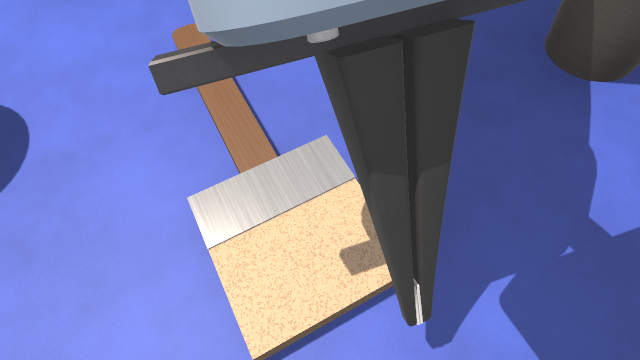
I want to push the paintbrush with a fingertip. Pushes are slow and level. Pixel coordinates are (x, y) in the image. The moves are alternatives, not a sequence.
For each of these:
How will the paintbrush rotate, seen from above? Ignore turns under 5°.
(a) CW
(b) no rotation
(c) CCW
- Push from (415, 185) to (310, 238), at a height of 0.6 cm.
a
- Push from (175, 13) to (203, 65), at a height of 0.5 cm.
b
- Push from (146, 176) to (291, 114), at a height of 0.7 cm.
a
